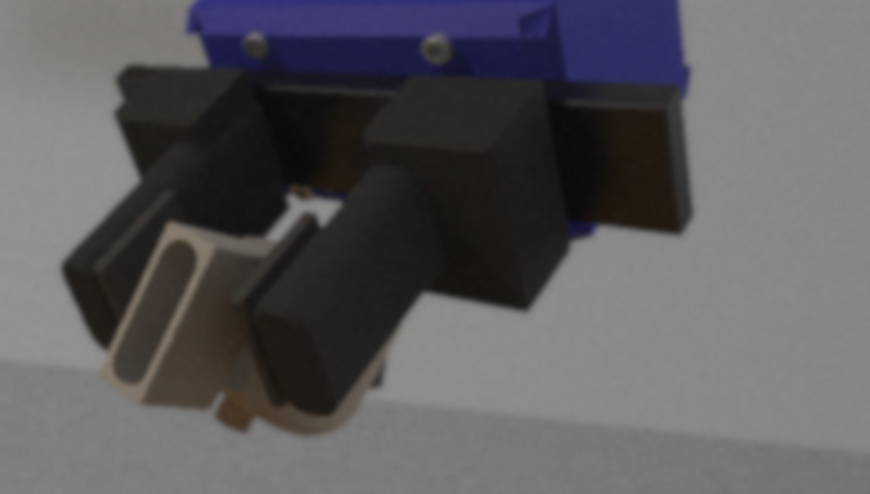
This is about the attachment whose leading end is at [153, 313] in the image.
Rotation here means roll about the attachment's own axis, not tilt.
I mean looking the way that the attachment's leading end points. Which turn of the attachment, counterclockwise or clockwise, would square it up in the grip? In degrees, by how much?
15 degrees clockwise

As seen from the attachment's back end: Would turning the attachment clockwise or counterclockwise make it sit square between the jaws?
Clockwise

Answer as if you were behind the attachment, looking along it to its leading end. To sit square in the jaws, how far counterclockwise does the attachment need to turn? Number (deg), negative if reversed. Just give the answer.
-15

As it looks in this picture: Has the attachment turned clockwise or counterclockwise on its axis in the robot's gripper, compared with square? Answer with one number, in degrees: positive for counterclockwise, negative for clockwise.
-15
